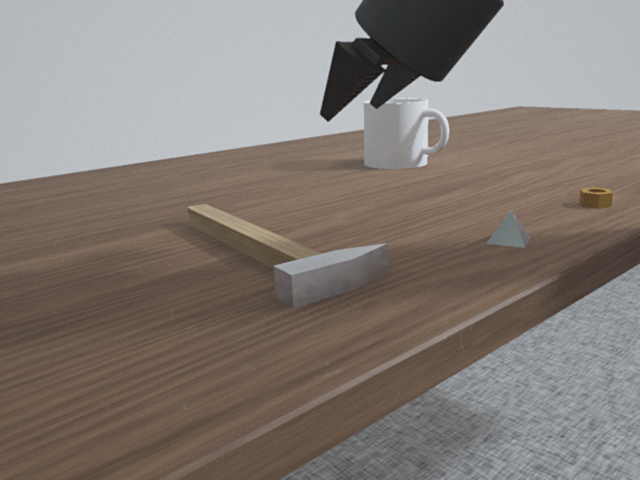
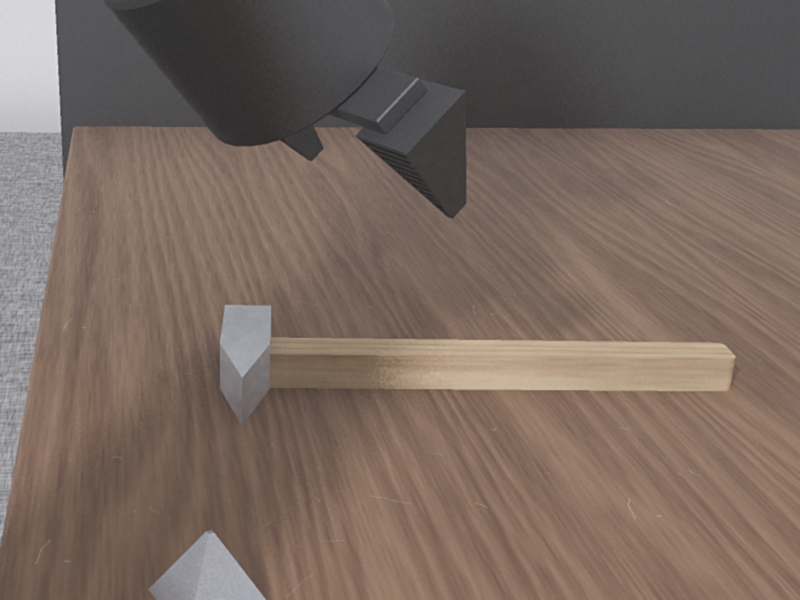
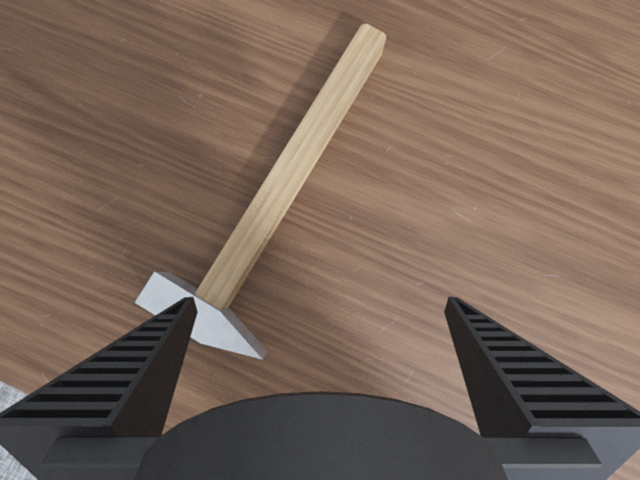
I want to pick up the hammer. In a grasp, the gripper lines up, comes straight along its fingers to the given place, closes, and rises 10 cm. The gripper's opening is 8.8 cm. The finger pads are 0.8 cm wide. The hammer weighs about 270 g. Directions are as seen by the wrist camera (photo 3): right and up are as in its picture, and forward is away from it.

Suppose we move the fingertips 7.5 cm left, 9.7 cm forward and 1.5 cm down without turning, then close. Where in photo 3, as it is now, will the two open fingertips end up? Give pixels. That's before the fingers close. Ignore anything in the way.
(133, 298) and (271, 298)

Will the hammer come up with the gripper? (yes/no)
yes

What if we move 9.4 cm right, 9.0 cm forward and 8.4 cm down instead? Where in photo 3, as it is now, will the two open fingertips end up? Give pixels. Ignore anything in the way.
(400, 412) and (543, 412)

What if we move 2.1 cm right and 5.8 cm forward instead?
(277, 283) and (445, 283)

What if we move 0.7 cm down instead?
(195, 324) and (446, 324)

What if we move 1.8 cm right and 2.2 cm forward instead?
(258, 295) and (469, 295)
